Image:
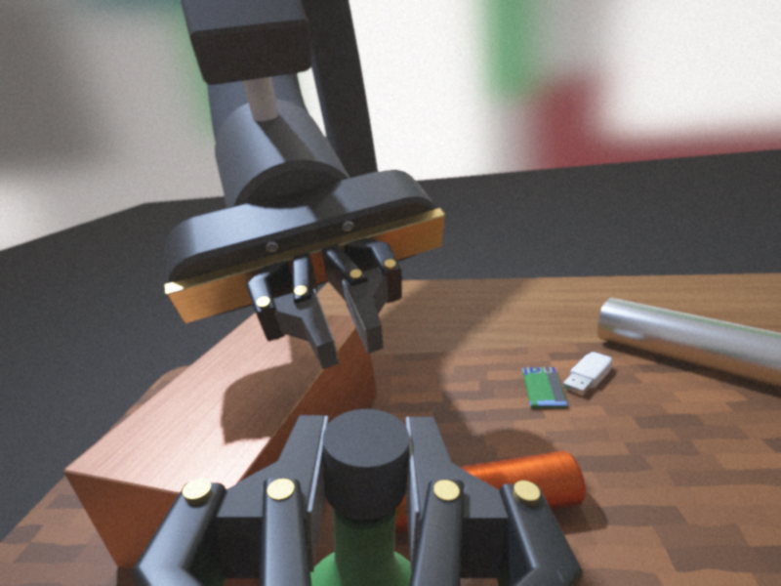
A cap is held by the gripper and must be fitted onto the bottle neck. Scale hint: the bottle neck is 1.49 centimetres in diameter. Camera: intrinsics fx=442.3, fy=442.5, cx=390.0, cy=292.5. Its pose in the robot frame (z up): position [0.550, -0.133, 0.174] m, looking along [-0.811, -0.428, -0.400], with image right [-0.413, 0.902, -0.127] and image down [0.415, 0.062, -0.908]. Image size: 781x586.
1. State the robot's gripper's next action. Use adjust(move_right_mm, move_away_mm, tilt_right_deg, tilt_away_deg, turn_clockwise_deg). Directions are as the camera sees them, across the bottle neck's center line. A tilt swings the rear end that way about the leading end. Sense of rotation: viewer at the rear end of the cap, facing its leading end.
adjust(0.0, -0.1, 0, 0, 0)
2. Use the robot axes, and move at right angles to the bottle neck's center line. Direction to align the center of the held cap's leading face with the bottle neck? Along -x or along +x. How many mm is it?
0.0 mm
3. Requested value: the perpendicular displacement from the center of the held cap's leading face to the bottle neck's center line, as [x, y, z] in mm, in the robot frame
[0.0, 0.0, 0.0]
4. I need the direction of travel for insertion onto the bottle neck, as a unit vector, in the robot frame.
[0.11, -0.13, -0.99]
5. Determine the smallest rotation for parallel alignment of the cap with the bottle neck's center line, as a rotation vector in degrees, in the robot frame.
[0, 0, 0]
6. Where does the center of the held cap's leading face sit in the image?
(365, 486)
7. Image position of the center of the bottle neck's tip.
(365, 502)
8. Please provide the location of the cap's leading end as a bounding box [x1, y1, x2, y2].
[324, 457, 406, 520]
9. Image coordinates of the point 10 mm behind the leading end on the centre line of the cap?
(366, 451)
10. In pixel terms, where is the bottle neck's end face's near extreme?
(364, 530)
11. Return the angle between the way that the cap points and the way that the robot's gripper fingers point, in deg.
90°
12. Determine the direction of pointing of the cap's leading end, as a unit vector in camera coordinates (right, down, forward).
[-0.03, 0.93, 0.36]
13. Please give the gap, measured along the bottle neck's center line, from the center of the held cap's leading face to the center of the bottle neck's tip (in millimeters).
5.0 mm
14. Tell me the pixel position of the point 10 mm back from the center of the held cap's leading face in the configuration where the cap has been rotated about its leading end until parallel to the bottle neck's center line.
(365, 451)
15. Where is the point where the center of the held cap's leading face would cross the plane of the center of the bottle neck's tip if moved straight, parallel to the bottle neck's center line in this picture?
(365, 502)
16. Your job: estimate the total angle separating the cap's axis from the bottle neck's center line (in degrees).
0°
